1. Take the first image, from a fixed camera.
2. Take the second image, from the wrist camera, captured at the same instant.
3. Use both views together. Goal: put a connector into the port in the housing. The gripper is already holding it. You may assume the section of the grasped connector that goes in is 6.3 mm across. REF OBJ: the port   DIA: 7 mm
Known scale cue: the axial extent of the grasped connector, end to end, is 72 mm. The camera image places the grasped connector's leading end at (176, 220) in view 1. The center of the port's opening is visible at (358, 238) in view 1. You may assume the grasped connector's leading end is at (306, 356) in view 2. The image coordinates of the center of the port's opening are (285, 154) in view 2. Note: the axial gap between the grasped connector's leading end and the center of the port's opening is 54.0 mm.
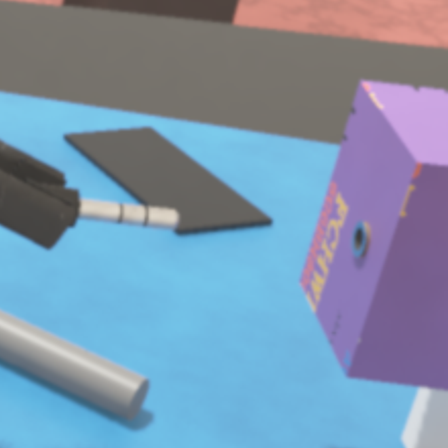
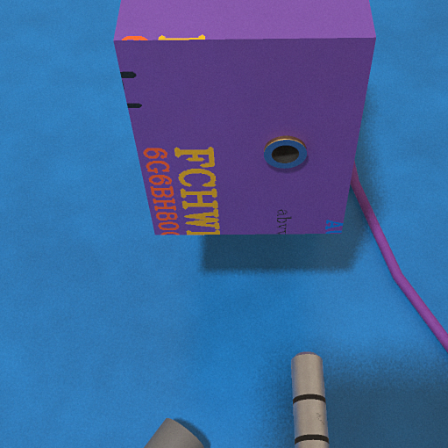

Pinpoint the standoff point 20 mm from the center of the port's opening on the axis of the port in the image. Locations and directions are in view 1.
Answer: (290, 230)
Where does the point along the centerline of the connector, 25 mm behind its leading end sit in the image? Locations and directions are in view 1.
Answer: (92, 210)
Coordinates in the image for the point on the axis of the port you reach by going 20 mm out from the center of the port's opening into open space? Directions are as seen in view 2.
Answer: (288, 218)
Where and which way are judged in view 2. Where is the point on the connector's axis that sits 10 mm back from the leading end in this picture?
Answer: (309, 405)
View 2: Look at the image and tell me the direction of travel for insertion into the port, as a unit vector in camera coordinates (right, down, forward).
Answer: [0.00, -0.78, 0.62]
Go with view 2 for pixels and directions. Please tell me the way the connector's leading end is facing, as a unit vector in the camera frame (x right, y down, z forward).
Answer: [0.00, -0.78, 0.62]
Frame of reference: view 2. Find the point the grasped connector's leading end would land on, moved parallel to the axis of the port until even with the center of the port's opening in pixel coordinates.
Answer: (293, 155)
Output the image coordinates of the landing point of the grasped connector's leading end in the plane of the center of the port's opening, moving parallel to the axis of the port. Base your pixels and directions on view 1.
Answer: (360, 243)
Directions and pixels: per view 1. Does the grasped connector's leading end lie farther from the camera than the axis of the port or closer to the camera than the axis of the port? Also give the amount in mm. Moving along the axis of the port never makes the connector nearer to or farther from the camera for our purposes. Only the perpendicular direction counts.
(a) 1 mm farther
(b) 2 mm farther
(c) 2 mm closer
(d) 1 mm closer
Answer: c
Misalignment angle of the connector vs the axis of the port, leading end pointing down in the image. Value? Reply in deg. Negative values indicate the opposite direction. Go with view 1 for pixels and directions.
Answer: 0.0
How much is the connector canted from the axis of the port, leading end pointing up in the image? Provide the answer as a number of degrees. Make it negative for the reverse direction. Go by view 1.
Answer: 0.0
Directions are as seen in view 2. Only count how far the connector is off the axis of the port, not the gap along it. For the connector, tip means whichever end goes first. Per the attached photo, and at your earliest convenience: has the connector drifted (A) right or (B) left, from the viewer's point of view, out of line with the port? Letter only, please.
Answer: A
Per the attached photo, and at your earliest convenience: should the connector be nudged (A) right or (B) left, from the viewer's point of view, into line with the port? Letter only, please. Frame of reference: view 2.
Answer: B
